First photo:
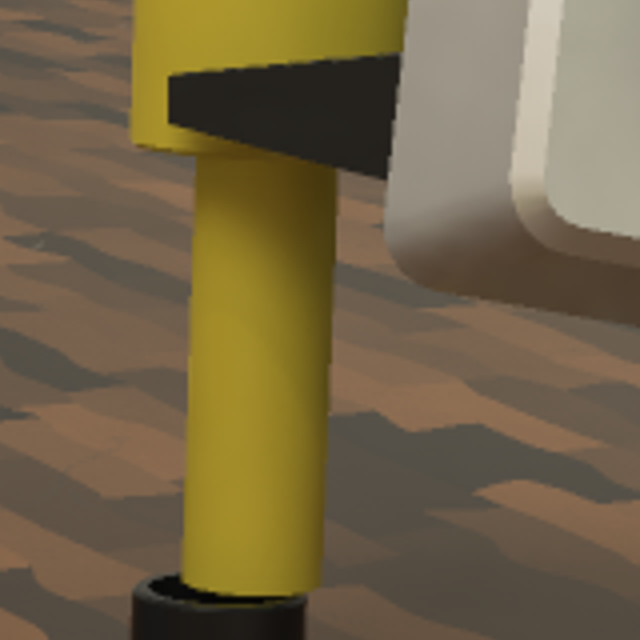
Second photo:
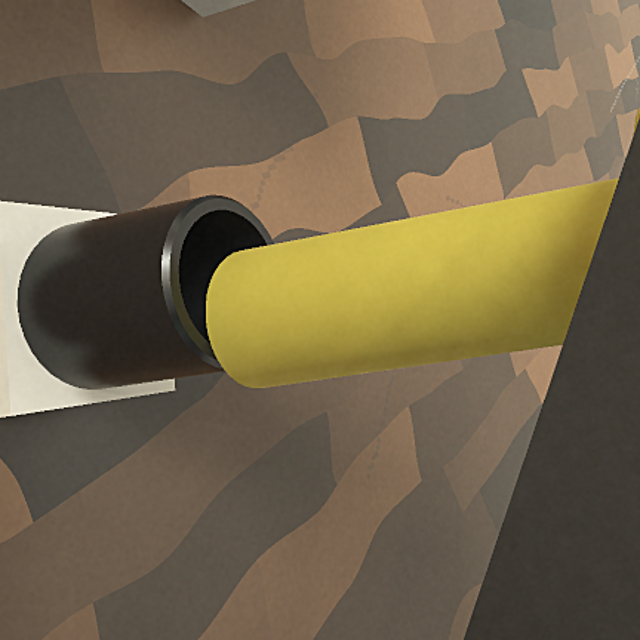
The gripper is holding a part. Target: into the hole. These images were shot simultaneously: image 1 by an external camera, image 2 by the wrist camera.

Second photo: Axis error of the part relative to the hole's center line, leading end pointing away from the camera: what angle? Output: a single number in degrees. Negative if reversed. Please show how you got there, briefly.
If it were straight, the part would be seen about 53° from end-on
It's seen about 53° from end-on
Its tail end leans 53 - 53 = 0°
=> 0
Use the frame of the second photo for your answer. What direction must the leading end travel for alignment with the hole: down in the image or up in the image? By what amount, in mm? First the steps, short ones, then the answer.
Leading end at (255, 318), hole at (232, 280)
Gap along the axis ≈ 0.2 mm
Pushed straight in, it lands at (253, 318)
Its miss has a component of 41.0 px down in the image
Scale that way ≈ 11.07 px/mm
Offset = 41.0 / 11.07 = 3.7 mm
=> 3.7 mm up
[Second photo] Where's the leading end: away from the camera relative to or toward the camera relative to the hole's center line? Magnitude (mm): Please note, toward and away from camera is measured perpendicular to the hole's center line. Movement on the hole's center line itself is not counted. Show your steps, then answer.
The second photo: leading end at (255, 318), hole at (232, 280)
The first photo: leading end at (251, 580), hole at (219, 588)
Let g be the gap along the axis, d the offset away from the second photo's camera, and s the offset downward in the second photo
s ≈ 3.7 mm
In the second photo it looks 1.3 mm out along the axis: 0.79 g + 0.62 d - 0.02 s = 1.3
In the first photo it looks 0.8 mm out along the axis: 0.98 g + 0.2 d + 0.07 s = 0.8
Solving: g = 0.1 mm, d = 2.0 mm
=> 2.0 mm away
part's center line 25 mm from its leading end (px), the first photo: (262, 305)
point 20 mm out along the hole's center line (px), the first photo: (228, 367)
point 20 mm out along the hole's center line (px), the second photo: (436, 244)
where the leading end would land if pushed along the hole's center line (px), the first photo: (251, 582)
